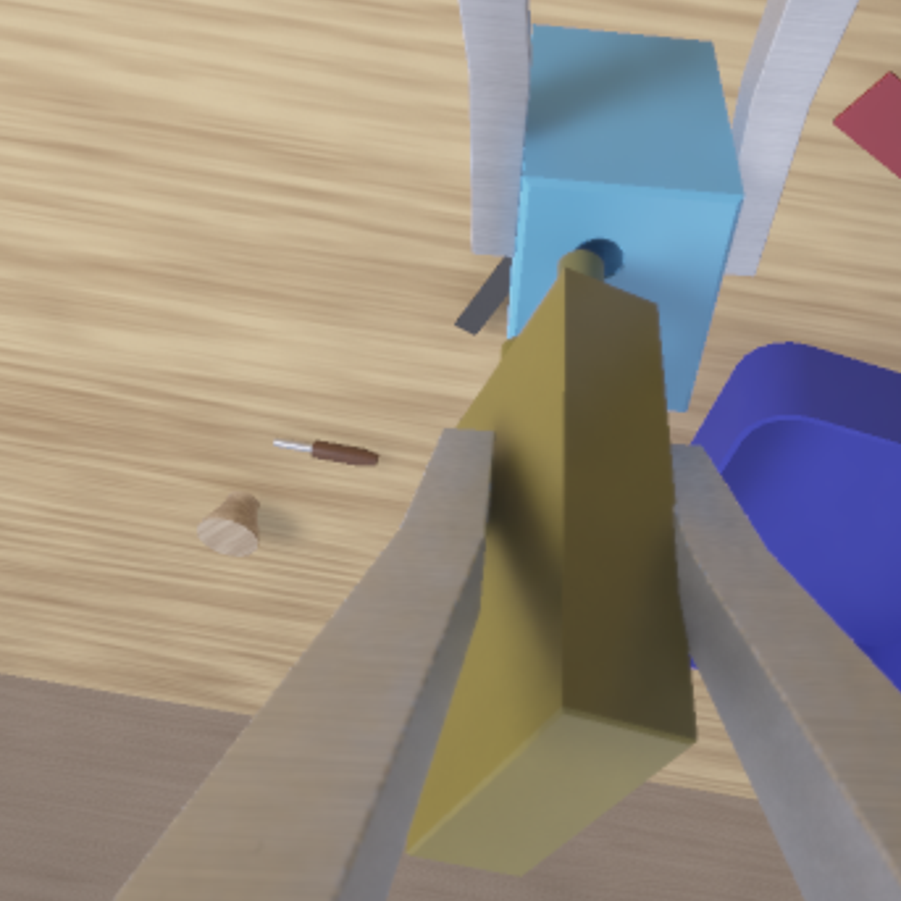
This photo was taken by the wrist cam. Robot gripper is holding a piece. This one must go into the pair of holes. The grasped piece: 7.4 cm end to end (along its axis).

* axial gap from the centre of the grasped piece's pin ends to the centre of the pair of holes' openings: 1.2 mm
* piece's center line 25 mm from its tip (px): (547, 433)

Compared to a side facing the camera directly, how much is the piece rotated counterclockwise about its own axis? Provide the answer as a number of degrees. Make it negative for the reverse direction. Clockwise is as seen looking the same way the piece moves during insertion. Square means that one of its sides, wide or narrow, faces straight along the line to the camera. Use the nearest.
-26

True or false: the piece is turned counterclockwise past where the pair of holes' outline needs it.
False
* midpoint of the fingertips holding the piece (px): (570, 470)
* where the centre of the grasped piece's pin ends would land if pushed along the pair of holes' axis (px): (550, 303)

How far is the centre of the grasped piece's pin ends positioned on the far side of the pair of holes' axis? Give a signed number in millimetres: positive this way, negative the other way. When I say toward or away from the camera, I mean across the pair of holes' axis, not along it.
-0.8
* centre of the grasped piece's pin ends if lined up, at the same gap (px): (591, 312)
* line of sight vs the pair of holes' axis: 43°
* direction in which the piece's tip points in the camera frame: [0.00, -0.66, 0.75]
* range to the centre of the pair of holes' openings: 16.2 cm
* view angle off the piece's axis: 43°
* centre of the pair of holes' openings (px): (591, 306)
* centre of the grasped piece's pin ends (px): (550, 308)

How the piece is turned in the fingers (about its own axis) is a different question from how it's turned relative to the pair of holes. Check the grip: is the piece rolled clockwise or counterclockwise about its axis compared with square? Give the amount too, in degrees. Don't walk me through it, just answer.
22° clockwise
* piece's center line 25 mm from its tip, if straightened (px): (547, 433)
